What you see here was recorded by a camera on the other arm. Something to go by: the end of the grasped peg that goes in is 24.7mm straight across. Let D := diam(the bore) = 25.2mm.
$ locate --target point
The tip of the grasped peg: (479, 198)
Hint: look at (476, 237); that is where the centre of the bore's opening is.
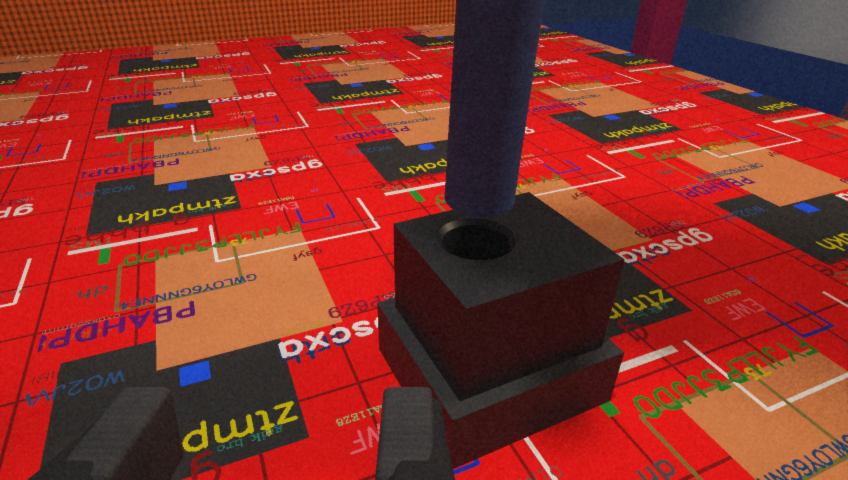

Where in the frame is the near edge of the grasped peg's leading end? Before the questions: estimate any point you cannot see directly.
(477, 217)

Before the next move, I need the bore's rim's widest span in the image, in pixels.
68 px

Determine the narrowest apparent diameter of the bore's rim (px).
36 px

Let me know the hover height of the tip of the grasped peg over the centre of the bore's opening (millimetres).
16.4 mm

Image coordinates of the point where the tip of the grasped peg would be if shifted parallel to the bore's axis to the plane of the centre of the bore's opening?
(476, 237)

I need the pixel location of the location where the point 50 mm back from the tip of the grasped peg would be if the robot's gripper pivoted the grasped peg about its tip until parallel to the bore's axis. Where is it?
(490, 52)

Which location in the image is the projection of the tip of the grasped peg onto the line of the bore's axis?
(479, 198)

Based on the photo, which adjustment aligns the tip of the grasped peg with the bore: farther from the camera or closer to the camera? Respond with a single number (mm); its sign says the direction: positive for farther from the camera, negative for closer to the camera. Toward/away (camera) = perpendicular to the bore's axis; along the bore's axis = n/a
0.0

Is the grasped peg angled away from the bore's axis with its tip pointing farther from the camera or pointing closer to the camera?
farther

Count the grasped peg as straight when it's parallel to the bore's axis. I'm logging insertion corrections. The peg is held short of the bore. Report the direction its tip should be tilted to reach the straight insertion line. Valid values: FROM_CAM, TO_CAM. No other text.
TO_CAM
